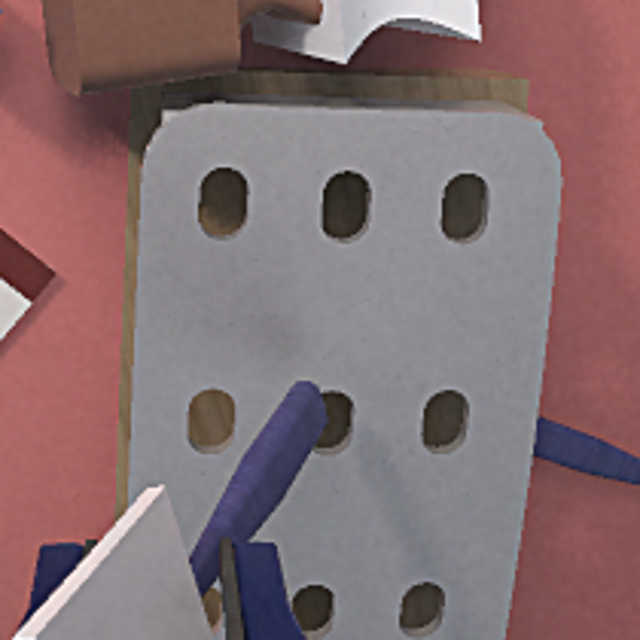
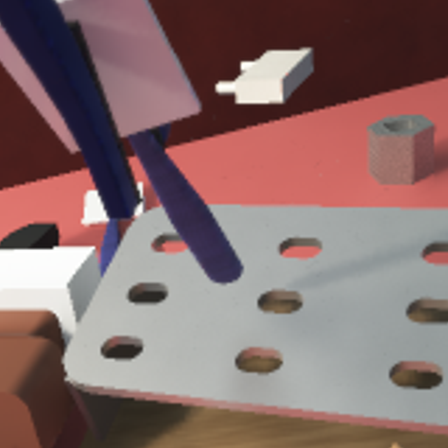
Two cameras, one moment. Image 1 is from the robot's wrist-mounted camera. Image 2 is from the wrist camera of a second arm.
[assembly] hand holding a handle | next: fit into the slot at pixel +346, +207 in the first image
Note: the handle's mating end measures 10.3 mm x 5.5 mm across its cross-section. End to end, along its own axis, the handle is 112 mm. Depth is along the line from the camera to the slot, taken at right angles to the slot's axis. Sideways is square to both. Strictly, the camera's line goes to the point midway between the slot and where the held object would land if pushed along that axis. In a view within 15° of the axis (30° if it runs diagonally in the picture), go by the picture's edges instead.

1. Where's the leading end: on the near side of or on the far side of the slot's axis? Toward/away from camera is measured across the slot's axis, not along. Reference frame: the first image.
far side

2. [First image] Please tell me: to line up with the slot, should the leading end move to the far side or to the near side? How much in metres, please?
0.0260 m to the near side

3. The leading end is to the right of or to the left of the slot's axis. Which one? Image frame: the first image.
left

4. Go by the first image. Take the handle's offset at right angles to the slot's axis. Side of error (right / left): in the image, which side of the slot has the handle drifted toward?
Left

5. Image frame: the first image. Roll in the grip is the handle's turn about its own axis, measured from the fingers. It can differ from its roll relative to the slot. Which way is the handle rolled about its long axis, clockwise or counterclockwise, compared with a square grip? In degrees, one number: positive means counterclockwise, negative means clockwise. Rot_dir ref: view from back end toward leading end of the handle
16

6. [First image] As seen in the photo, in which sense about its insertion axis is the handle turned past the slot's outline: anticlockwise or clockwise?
anticlockwise

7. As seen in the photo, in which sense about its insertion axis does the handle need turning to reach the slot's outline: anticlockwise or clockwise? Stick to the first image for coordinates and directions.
clockwise

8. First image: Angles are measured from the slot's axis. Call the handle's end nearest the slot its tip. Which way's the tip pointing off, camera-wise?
Away from the camera.

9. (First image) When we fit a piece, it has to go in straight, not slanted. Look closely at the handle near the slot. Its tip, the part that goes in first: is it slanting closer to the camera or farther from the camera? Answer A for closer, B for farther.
B

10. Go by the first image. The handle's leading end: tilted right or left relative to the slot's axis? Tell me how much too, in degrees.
17° right

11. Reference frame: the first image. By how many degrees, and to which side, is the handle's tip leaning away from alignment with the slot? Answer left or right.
17 degrees, right
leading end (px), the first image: [313, 399]
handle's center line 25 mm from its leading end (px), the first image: [280, 451]
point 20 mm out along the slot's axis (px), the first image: [364, 232]
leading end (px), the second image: [229, 277]
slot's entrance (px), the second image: [147, 293]
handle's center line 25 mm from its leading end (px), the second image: [202, 235]
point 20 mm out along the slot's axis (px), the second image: [129, 246]
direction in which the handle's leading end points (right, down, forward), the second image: [0.35, 0.30, 0.89]
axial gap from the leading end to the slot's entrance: 0.0149 m
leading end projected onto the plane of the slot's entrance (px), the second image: [239, 313]
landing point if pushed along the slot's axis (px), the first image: [303, 371]

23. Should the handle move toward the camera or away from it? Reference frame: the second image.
away
